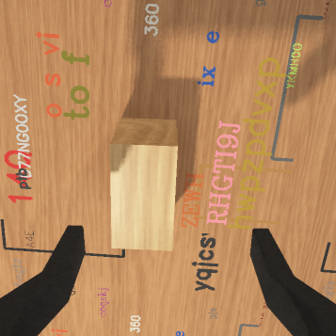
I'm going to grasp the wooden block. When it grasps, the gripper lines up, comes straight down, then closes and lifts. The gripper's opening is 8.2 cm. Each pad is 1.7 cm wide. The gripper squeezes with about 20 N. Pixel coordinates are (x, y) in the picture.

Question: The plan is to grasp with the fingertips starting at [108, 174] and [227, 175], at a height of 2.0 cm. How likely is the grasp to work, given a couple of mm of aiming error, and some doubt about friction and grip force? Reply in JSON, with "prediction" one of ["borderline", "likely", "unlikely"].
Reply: {"prediction": "likely"}
